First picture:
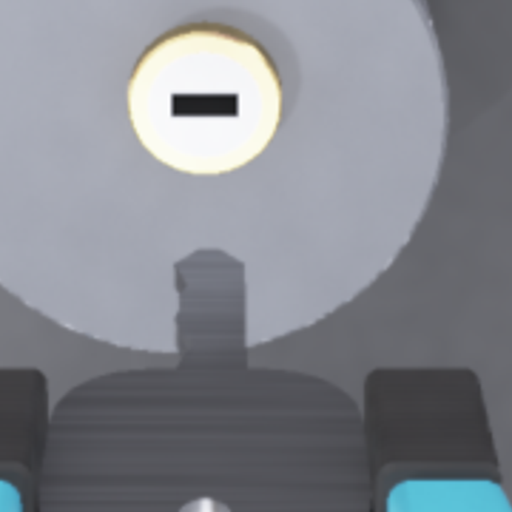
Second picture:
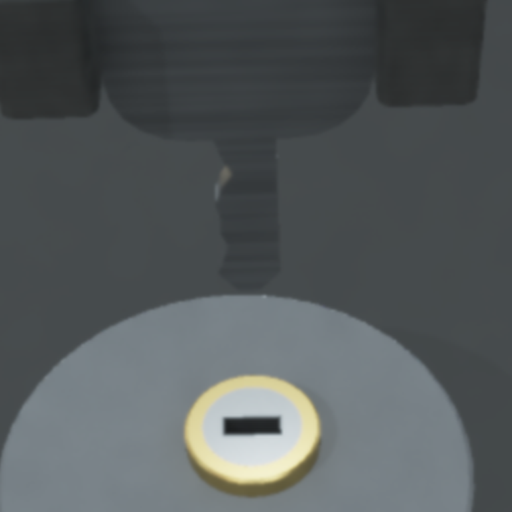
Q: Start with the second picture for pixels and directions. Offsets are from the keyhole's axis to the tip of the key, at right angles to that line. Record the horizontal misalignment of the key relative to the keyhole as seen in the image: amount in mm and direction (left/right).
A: 0.7 mm right
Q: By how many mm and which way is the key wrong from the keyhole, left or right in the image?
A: 0.7 mm right
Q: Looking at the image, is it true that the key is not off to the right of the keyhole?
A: No
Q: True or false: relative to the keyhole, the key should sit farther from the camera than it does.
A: True
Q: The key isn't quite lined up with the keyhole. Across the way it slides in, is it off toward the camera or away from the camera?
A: toward
